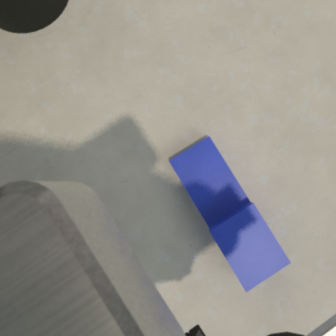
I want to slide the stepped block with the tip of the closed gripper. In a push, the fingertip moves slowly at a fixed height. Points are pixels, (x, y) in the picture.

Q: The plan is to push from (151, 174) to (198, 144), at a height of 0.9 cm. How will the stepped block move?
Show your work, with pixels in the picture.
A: In the picture, it goes mostly right.
The center of mass is at (233, 220).
The push's line passes above the center of mass.
Pushing right, above the center of mass, turns it clockwise.
Answer: It slides, and turns clockwise by about 25° (seen from above).
